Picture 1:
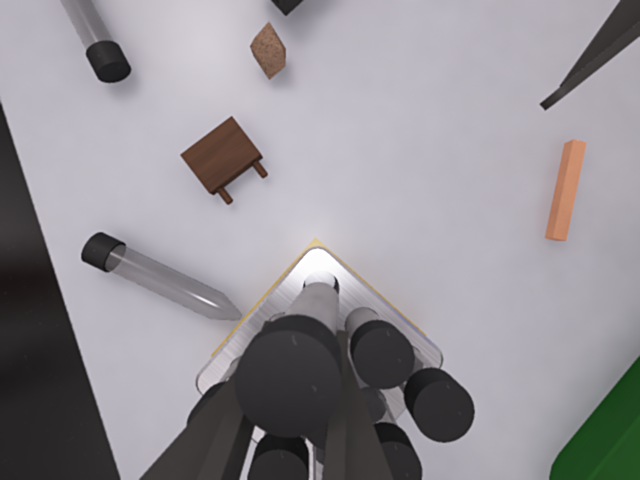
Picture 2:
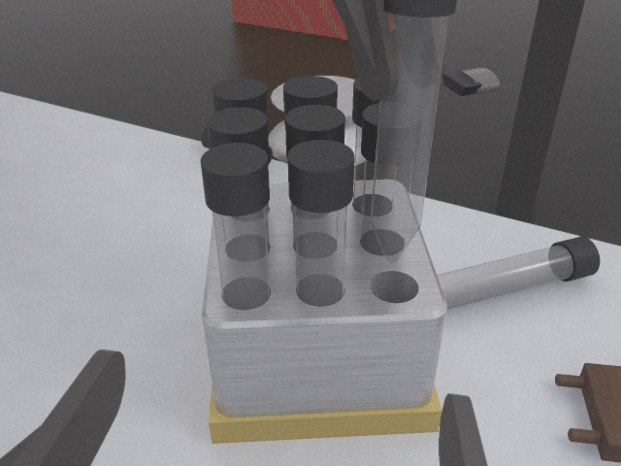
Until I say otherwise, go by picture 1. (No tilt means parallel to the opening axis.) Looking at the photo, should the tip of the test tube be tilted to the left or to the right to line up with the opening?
To the left.

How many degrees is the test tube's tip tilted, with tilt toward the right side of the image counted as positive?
4.8°

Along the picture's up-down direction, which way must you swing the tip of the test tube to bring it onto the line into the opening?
Downward

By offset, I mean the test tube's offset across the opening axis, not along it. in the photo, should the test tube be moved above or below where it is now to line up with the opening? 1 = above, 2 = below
1
